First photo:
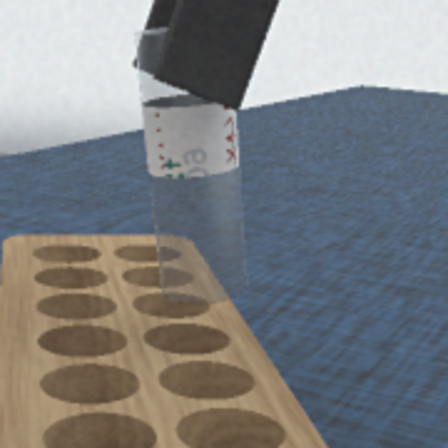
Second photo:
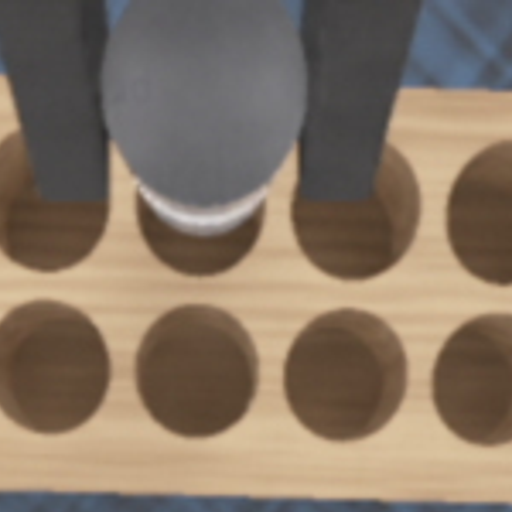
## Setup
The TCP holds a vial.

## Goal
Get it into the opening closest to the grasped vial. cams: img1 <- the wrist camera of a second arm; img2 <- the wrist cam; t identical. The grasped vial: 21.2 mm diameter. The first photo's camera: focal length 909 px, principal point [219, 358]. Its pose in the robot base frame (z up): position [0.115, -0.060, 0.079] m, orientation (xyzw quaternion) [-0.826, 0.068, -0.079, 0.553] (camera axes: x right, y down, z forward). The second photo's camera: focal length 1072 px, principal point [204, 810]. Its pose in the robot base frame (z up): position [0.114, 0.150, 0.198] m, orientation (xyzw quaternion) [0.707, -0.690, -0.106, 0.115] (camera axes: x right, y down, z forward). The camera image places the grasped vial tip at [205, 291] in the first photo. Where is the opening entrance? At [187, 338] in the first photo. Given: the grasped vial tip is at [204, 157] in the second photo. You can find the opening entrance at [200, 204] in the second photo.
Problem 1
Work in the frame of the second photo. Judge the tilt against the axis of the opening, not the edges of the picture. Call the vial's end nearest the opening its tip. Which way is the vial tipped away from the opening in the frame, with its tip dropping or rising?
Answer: rising
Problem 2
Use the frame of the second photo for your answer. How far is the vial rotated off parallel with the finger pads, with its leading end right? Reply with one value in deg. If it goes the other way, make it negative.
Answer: 0
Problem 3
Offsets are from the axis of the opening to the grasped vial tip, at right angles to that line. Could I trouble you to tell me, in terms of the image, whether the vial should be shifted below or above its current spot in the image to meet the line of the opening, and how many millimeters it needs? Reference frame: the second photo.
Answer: Below, 3.9 mm
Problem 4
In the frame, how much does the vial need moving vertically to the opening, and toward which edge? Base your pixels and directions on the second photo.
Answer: 3.9 mm, toward the bottom edge
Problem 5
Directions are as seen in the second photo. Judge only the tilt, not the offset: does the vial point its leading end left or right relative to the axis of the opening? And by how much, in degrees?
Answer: 0°
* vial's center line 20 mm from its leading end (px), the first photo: [198, 211]
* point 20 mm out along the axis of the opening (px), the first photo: [190, 261]
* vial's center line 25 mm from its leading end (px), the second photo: [204, 136]
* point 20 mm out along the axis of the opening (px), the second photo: [201, 173]
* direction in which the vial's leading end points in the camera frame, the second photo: [0.00, -0.43, 0.90]
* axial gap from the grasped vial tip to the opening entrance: 12.4 mm
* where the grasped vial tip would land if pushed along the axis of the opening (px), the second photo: [203, 177]
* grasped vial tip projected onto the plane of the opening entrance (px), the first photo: [202, 338]
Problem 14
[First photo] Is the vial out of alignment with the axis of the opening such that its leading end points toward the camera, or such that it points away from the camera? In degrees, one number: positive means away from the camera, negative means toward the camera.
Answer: 1
